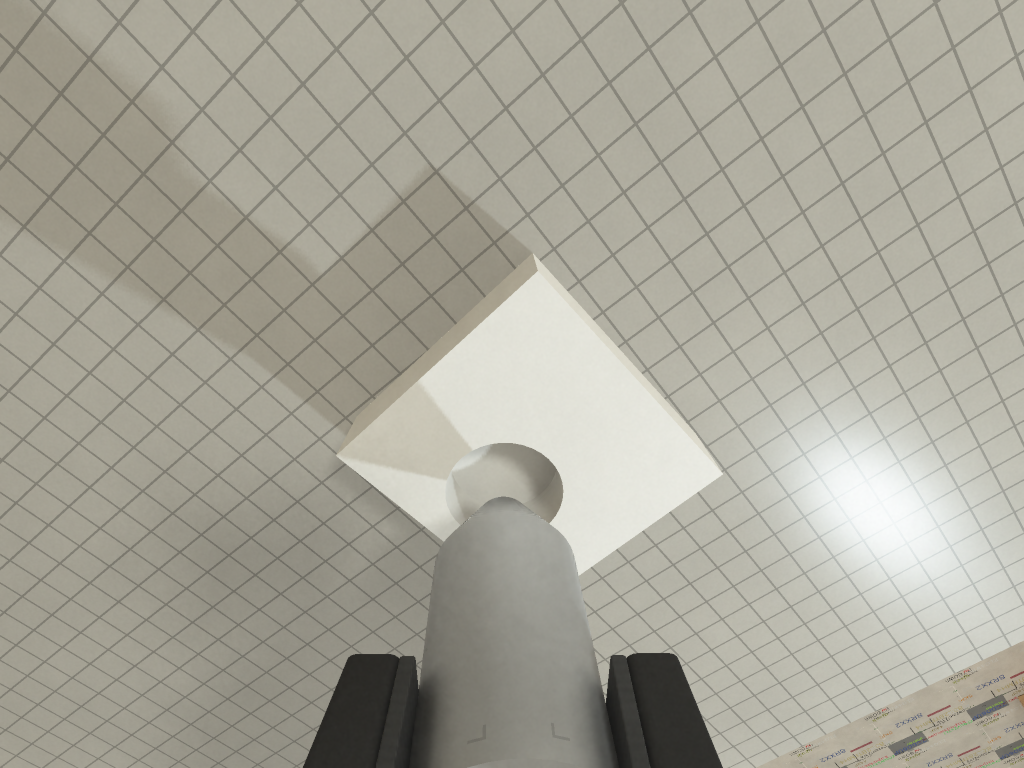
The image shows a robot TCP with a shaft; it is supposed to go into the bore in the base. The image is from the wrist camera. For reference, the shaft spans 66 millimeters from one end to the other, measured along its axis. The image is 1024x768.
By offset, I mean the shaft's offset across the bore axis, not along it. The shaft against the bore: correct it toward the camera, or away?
away
